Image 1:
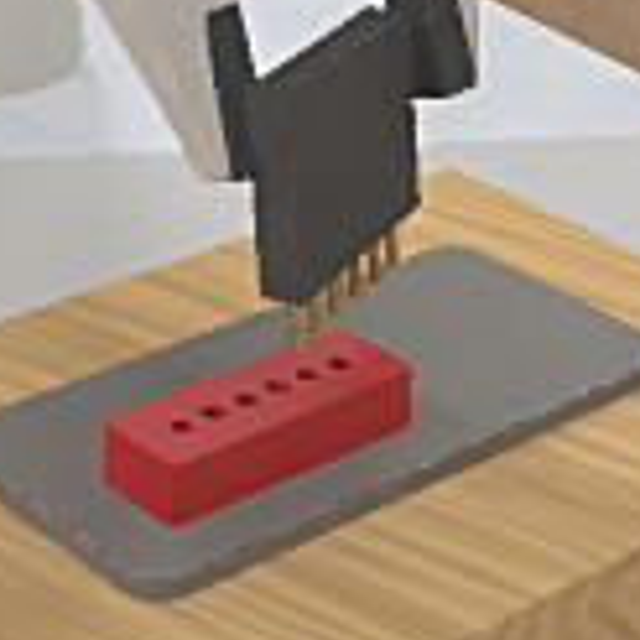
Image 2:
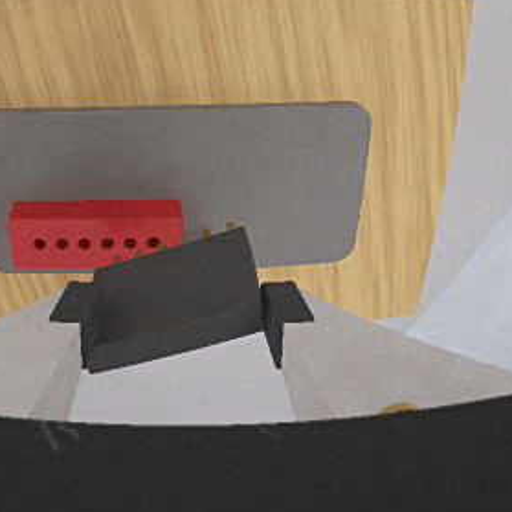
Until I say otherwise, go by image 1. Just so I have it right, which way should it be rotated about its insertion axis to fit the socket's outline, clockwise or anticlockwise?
Clockwise
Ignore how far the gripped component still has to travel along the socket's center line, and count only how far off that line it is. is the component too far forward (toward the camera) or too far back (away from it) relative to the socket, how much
too far back, 14.1 mm
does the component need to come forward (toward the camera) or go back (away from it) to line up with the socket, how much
forward, 14.1 mm
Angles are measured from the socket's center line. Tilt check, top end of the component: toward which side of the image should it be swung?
Right
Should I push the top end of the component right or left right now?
Right
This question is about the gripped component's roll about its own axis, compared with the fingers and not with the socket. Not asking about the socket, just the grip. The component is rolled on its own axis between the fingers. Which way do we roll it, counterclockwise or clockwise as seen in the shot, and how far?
Clockwise, 19°
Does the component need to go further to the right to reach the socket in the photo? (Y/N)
N
